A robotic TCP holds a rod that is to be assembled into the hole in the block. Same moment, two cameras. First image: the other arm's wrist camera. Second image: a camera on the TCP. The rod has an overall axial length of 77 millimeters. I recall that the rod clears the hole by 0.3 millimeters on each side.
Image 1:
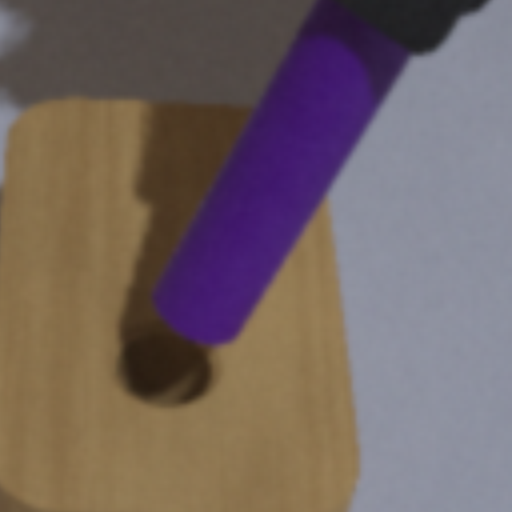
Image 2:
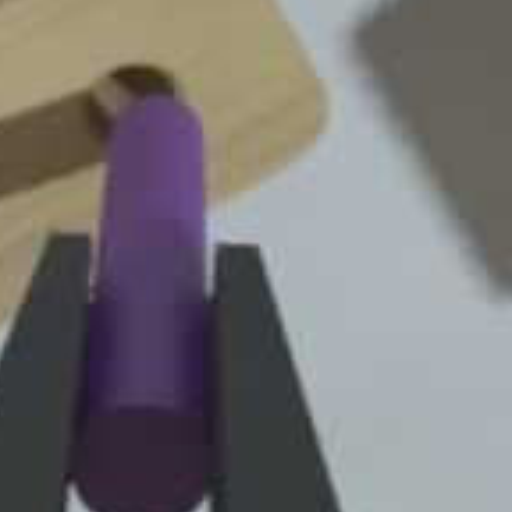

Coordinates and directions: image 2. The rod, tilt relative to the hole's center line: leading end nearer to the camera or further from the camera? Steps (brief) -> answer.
Leading end at (157,138)
50 mm back along its center line: (148,319)
If it were straight, that would be at (268,416)
The difference has a component of 112.2 px nearer to the camera
At about 7.09 px/mm, that's 112.2 / 7.09 = 15.8 mm
Its tail end leans asin(15.8 / 50) = 18° that way, so its leading end points further from the camera
Answer: further
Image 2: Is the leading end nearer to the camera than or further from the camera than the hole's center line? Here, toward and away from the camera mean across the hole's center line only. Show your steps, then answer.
Image 2: leading end at (157,138), hole at (132,108)
Image 1: leading end at (197,309), hole at (164,363)
Let g be the gap along the axis, d the offset away from image 2's camera, and s the offset to the right in image 2
s ≈ 1.5 mm
In image 2 it looks 4.7 mm out along the axis: 0.6 g + 0.8 d = 4.7
In image 1 it looks 3.2 mm across the axis (right is positive): -1.0 d - 0.06 s = 3.2
Solving: g = 12.2 mm, d = -3.3 mm
Answer: nearer
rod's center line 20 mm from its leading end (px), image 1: (269,188)
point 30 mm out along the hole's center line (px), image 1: (183,191)
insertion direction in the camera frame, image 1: [-0.02, 0.61, 0.79]
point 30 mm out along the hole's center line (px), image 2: (187,247)
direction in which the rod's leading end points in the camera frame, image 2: [-0.01, -0.26, 0.97]
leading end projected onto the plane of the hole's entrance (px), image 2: (135,85)
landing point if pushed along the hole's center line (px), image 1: (188,375)
